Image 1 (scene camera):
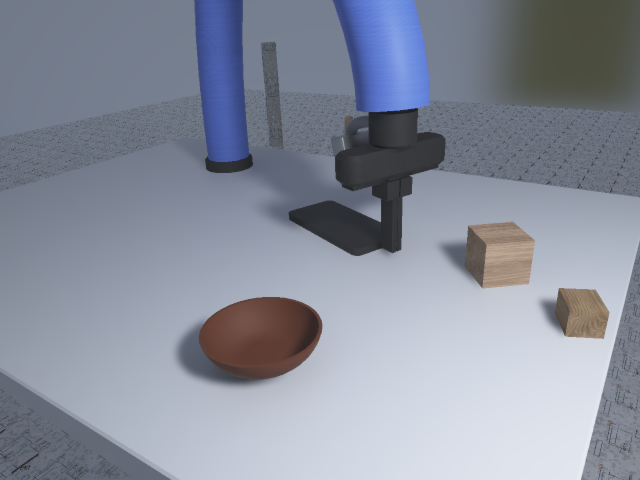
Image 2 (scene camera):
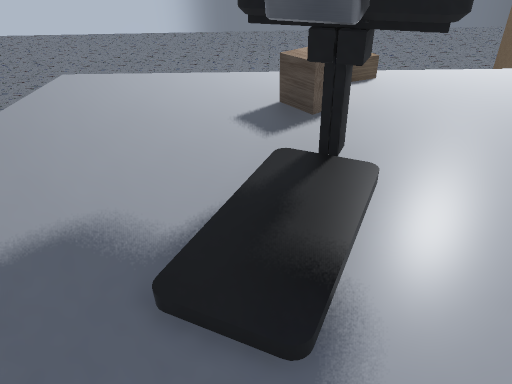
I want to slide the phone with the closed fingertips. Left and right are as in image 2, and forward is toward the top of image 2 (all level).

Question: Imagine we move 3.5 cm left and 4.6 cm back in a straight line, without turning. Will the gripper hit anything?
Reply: Yes.
